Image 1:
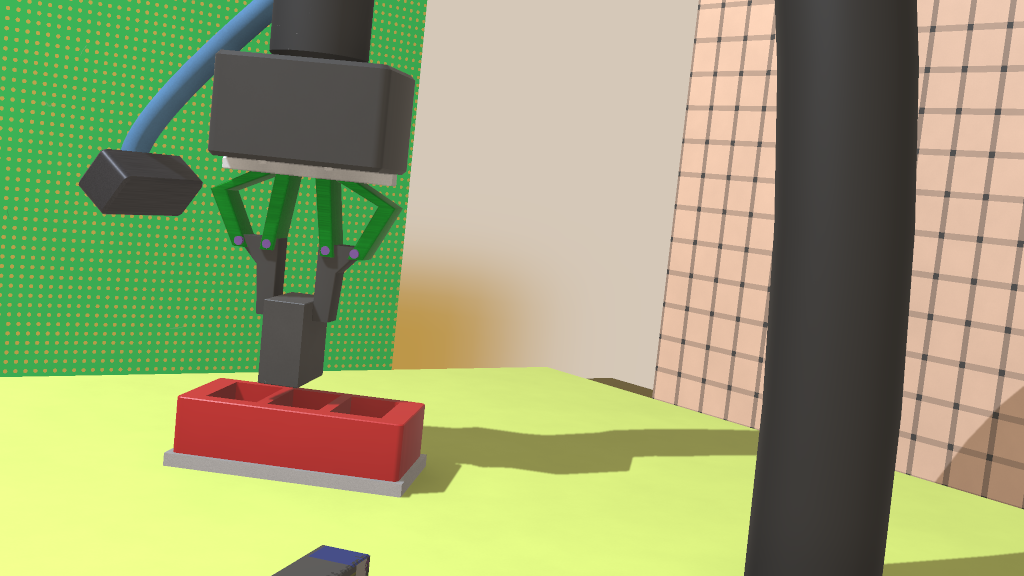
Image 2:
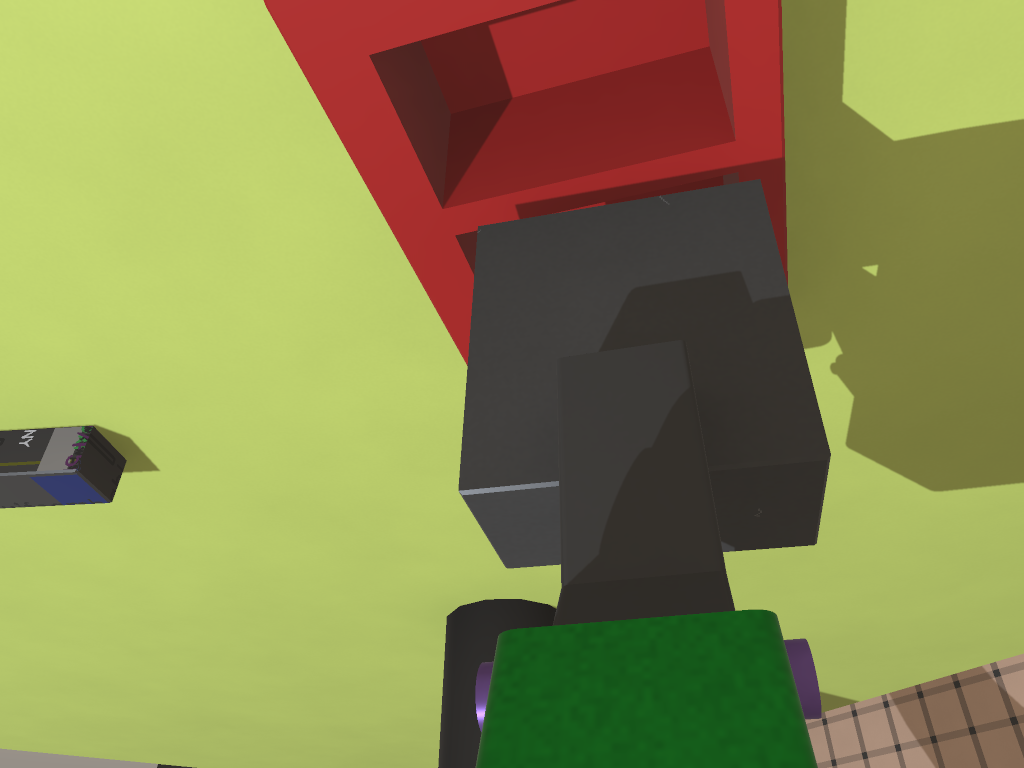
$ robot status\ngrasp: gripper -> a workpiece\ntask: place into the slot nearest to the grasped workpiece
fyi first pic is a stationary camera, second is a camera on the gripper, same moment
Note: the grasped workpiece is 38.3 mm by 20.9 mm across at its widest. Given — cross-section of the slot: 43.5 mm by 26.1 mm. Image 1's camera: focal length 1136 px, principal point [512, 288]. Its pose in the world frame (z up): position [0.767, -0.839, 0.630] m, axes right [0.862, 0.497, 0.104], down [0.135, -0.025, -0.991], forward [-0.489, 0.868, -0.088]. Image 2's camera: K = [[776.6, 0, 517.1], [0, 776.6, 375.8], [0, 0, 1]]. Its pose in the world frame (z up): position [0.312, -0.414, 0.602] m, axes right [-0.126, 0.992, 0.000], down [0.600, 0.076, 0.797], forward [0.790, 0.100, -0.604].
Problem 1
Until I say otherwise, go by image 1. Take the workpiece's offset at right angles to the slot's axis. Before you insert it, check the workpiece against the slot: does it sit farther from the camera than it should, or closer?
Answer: Farther
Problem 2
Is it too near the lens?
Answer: No
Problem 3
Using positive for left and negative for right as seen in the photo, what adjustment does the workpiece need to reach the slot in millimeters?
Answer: -8.3 mm
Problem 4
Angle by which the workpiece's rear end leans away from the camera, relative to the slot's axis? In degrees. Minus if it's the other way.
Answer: -1.2
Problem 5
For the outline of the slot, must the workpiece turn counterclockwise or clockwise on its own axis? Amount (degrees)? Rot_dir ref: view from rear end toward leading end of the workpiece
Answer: 2.9° counterclockwise
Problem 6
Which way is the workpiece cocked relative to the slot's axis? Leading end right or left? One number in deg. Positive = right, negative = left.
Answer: 0.3
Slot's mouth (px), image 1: [305, 399]
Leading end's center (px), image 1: [291, 379]
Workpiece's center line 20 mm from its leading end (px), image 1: [294, 341]
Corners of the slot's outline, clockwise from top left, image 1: [267, 403], [293, 389], [341, 395], [318, 410]
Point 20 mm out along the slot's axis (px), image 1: [309, 360]
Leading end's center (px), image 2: [623, 256]
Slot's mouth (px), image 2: [607, 264]
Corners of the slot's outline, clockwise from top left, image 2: [455, 235], [738, 172], [748, 291], [503, 337]
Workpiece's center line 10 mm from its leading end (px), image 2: [627, 307]
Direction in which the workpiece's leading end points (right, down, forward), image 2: [0.02, -0.80, 0.60]
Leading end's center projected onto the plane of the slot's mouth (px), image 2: [618, 216]
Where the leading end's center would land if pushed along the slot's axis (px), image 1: [289, 395]
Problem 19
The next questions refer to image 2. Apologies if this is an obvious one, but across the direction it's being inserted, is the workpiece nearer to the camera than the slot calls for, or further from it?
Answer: nearer
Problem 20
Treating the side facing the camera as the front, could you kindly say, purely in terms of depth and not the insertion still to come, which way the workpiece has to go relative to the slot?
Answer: Toward the back
